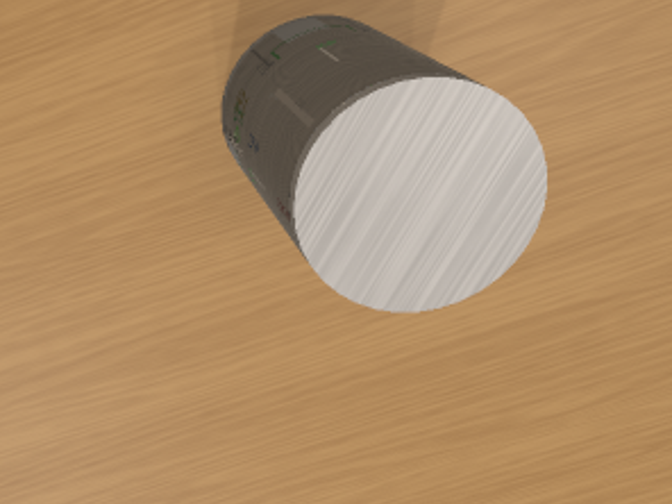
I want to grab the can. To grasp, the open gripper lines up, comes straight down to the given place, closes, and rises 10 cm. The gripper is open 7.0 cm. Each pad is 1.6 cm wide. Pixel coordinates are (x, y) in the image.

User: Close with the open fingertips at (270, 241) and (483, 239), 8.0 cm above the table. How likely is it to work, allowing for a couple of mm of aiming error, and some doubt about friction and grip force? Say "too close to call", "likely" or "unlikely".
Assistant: too close to call
